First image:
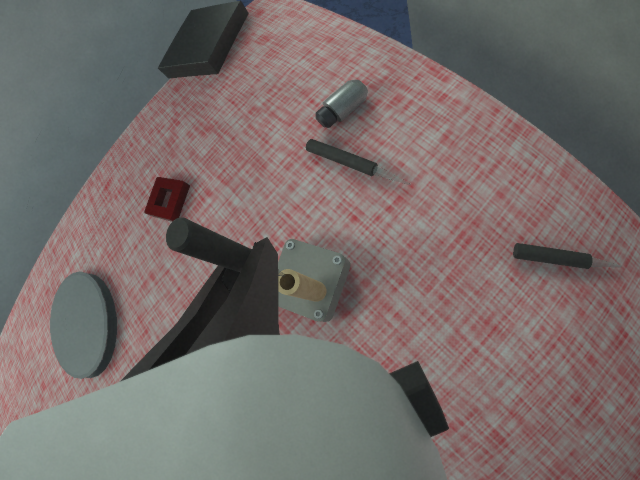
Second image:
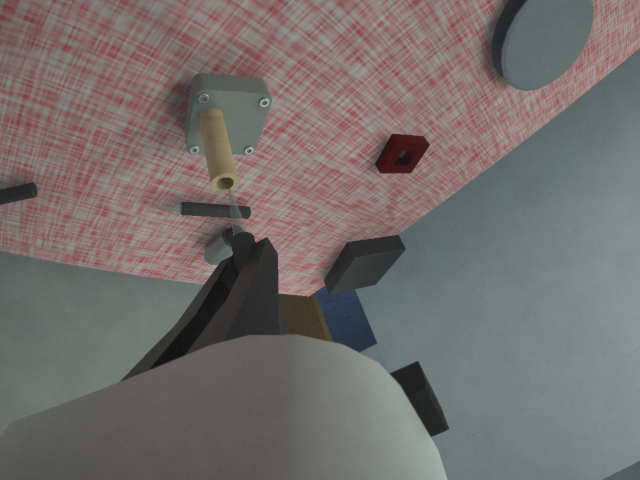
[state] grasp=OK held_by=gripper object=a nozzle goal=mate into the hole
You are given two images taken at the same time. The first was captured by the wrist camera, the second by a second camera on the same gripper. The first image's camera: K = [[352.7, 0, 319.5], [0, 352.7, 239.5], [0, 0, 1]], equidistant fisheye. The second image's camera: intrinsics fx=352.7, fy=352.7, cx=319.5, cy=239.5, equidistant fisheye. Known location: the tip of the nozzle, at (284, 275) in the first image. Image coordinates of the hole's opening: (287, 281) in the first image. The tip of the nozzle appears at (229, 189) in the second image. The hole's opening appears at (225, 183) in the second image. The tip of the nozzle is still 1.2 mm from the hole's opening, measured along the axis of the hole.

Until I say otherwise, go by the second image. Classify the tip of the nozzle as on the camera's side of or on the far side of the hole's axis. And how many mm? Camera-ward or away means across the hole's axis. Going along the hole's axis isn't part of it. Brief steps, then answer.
The second image: tip at (229, 189), hole at (225, 183)
The first image: tip at (284, 275), hole at (287, 281)
Let g be the gap along the axis, d the offset away from the second image's camera, and s the offset to the right in the second image
s ≈ 1.6 mm
In the second image it looks 3.4 mm out along the axis: 0.74 g + 0.67 d = 3.4
In the first image it looks -3.1 mm across the axis (down is positive): -0.95 d + 0.3 s = -3.1
Solving: g = 1.2 mm, d = 3.8 mm
Final answer: Far side, 3.8 mm
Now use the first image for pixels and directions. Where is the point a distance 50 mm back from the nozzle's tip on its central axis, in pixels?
(242, 259)
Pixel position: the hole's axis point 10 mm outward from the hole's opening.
(280, 279)
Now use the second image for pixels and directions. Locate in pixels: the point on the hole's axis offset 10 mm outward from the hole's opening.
(228, 198)
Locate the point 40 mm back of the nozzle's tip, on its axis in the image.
(245, 252)
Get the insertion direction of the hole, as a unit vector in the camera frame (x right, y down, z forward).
[-0.33, -0.82, 0.48]
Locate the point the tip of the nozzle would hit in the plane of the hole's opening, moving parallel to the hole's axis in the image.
(229, 187)
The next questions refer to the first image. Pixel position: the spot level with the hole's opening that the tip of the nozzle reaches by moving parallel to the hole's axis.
(284, 275)
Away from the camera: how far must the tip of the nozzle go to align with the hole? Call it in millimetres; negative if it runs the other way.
-2.7
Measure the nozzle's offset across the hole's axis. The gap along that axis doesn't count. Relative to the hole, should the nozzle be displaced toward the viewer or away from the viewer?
Toward the viewer
